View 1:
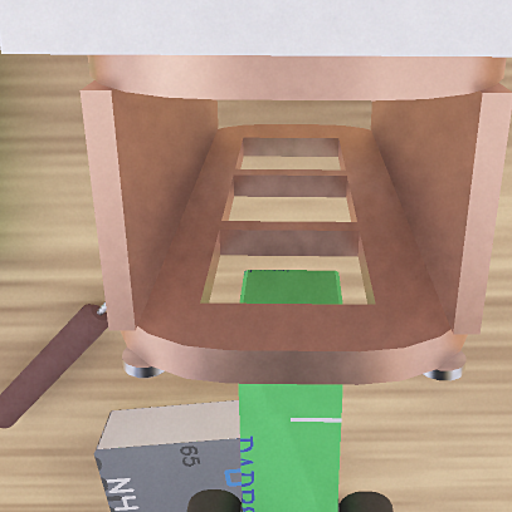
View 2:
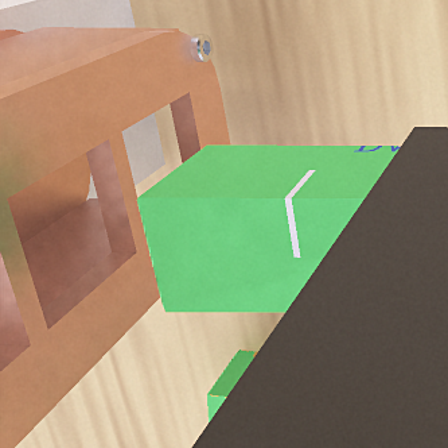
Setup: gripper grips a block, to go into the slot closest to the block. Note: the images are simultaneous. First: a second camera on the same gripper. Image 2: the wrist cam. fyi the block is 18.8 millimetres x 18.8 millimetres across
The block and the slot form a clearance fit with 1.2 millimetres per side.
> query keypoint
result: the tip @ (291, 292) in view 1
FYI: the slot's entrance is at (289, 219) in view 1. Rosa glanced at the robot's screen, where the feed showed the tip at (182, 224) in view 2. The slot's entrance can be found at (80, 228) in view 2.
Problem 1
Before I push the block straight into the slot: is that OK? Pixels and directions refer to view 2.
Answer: Yes. It's lined up and straight, so push it straight in.
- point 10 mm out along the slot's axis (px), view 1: (289, 270)
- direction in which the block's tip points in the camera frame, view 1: [0.00, -0.92, -0.38]
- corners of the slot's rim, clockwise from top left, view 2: (6, 198), (108, 139), (136, 252), (48, 330)
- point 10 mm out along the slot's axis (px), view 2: (145, 229)
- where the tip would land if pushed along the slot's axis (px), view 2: (84, 223)
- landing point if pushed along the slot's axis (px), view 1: (291, 217)
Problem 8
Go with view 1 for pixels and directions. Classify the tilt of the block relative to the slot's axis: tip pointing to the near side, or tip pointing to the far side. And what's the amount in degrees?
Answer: 0 deg
